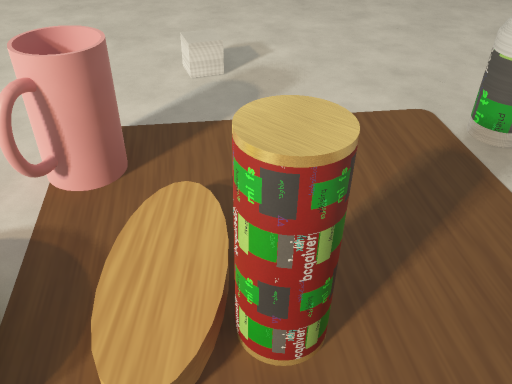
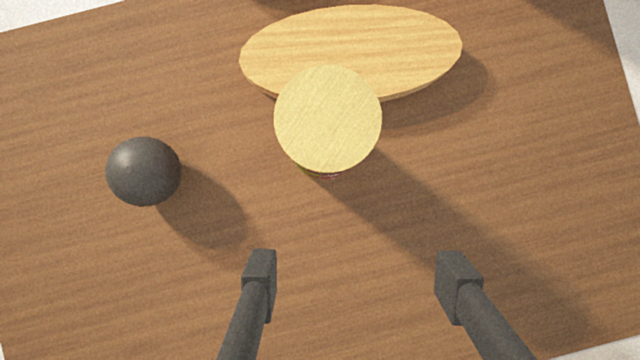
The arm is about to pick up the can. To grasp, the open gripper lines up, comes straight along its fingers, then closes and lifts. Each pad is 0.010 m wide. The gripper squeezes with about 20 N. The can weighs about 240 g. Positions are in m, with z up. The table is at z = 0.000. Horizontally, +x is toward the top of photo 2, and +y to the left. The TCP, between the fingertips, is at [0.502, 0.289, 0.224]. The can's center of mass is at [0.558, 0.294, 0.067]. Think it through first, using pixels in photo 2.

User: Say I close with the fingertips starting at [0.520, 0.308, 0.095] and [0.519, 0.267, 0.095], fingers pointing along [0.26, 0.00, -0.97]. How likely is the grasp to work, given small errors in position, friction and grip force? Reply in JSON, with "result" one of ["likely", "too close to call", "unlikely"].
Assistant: Open fingertips: [303, 196] and [373, 197]
Their height above the table: 0.095 m
Way in: clear.
Between the pads: nothing. They close 0.008 m to the side of it.
Answer: {"result": "unlikely"}
